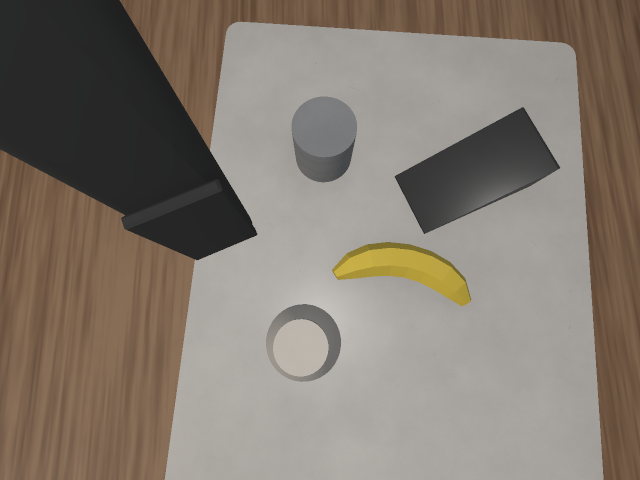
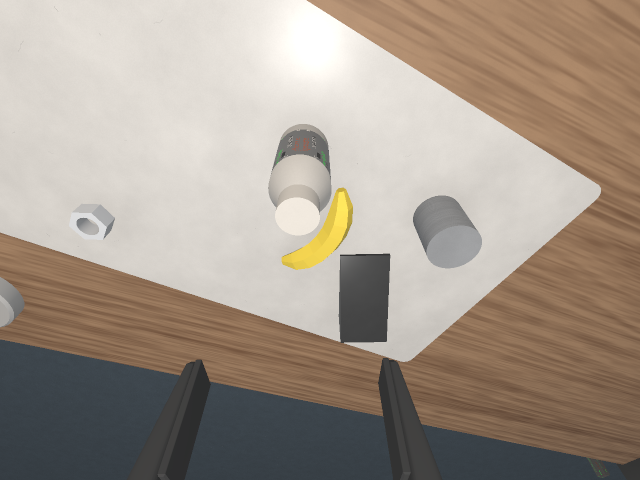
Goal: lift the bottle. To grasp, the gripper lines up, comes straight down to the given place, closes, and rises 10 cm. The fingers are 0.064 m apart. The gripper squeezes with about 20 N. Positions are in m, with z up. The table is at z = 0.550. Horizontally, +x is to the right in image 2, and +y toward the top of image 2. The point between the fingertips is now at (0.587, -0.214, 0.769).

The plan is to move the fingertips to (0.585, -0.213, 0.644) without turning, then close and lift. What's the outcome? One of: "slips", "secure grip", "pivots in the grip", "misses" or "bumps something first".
secure grip

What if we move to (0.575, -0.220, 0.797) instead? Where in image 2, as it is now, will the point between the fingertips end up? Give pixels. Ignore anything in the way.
(250, 462)

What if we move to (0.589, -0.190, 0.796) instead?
(288, 412)

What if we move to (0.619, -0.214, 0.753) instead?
(373, 336)

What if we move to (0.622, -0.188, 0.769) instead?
(398, 325)

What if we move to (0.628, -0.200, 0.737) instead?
(393, 283)

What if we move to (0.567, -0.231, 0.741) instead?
(256, 336)

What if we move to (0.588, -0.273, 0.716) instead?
(304, 347)

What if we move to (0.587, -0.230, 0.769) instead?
(295, 394)
